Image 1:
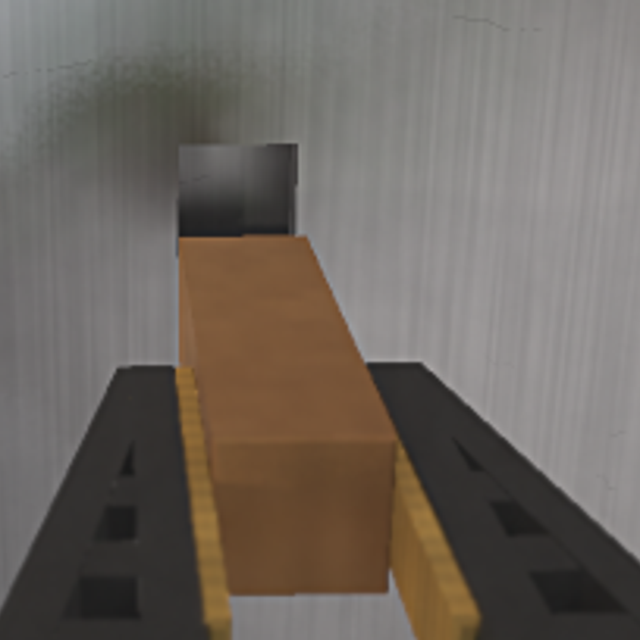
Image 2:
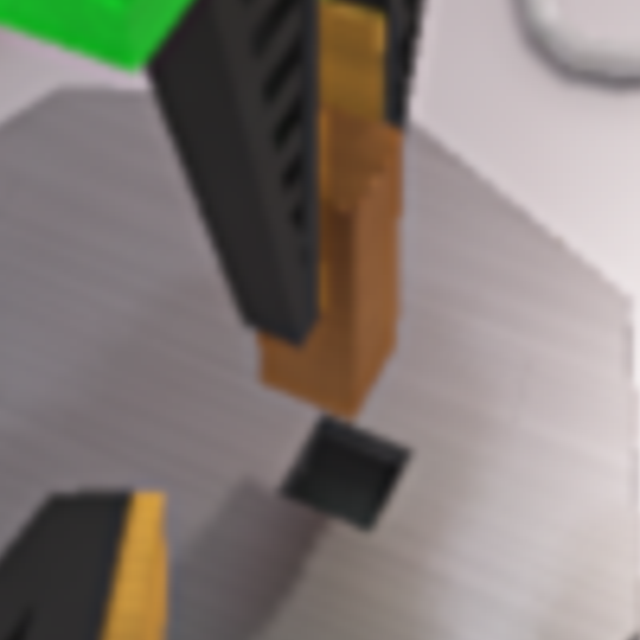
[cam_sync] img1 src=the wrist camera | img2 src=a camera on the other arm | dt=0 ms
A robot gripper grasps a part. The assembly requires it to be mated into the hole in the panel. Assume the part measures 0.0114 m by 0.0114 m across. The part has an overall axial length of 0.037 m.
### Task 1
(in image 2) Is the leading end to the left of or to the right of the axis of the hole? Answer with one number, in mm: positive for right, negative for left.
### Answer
-1.7
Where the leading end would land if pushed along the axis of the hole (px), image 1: (222, 225)
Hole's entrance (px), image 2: (345, 471)
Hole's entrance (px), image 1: (237, 201)
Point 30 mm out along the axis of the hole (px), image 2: (344, 326)
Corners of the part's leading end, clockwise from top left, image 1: (178, 236), (306, 234), (302, 351), (178, 352)
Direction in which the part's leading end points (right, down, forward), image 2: [0.01, 0.63, 0.78]
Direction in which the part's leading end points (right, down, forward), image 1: [0.00, -0.29, 0.96]
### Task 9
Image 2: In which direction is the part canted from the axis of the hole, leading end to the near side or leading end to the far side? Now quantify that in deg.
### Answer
0 degrees
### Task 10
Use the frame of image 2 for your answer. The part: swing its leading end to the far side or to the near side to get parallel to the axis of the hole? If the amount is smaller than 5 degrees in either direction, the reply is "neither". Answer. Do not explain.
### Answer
neither
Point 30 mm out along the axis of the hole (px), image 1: (274, 316)
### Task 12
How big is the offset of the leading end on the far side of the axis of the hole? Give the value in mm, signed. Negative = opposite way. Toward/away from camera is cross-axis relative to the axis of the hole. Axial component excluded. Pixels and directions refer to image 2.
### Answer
+2.5
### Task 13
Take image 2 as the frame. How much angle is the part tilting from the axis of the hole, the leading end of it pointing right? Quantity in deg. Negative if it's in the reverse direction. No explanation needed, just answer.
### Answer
0
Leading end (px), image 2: (329, 365)
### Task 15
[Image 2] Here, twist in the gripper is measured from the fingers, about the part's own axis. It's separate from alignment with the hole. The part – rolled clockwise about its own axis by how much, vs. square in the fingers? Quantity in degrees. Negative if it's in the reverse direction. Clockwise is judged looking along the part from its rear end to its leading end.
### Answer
0
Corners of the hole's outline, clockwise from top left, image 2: (321, 412), (415, 450), (371, 534), (275, 493)
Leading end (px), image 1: (241, 294)
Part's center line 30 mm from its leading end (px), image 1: (287, 464)
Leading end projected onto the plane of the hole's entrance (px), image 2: (331, 453)
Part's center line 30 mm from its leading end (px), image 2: (326, 196)
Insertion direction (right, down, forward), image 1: [0.00, -0.29, 0.96]
